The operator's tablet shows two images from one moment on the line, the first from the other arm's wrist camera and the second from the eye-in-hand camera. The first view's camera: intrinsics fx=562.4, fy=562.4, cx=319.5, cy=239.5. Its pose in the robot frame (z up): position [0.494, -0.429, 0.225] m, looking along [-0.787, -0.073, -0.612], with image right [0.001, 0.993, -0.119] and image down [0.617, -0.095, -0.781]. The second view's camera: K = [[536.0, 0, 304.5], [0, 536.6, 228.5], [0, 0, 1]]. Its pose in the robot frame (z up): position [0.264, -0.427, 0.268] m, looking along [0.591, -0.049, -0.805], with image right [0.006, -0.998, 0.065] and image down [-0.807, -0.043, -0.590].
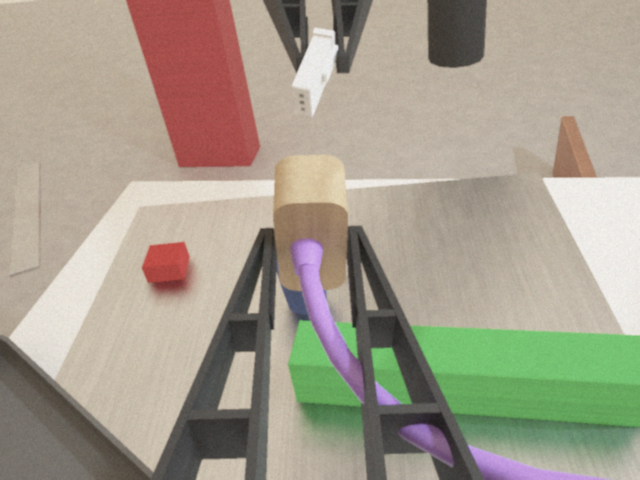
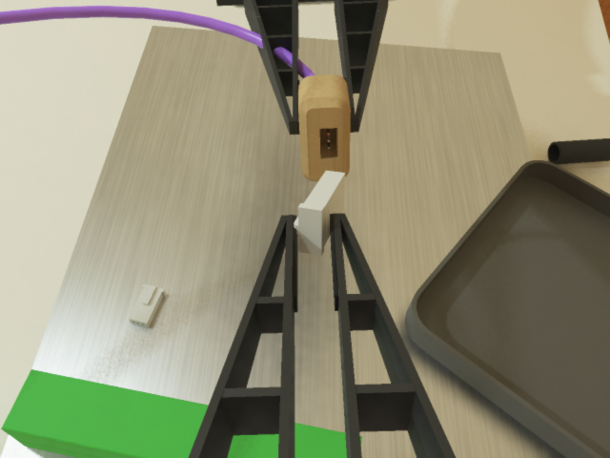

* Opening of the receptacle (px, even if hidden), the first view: x=305, y=195
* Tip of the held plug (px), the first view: x=302, y=102
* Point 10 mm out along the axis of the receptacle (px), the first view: x=305, y=166
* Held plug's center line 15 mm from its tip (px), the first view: x=318, y=63
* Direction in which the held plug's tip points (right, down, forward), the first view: [-0.28, 0.84, -0.47]
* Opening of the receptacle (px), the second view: x=329, y=143
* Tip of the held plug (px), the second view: x=335, y=189
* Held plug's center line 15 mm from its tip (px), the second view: x=318, y=217
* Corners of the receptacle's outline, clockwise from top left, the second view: x=319, y=128, x=337, y=127, x=337, y=158, x=320, y=158
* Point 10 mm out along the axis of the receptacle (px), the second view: x=330, y=162
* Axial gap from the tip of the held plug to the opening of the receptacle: 29.5 mm
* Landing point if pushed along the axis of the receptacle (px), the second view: x=330, y=129
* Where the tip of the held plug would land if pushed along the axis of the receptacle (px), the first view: x=302, y=180
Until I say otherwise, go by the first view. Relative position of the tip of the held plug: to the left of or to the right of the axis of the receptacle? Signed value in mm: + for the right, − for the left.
-0.6
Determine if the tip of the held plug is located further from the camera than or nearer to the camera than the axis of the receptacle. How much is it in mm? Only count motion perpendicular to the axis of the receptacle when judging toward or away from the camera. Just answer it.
5.0 mm nearer
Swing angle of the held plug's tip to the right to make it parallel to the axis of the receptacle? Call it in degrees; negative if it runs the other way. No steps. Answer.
17.7
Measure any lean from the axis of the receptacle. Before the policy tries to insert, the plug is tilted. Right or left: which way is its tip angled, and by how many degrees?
Left, 17.7 degrees
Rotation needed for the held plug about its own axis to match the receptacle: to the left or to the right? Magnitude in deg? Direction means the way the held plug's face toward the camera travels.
0.0 degrees
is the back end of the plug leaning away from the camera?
no
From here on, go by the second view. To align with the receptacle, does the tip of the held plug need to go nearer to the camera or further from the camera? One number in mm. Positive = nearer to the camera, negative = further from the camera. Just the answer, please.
-5.0
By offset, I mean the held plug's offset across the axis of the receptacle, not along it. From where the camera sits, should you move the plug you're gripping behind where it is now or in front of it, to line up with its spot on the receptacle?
Behind
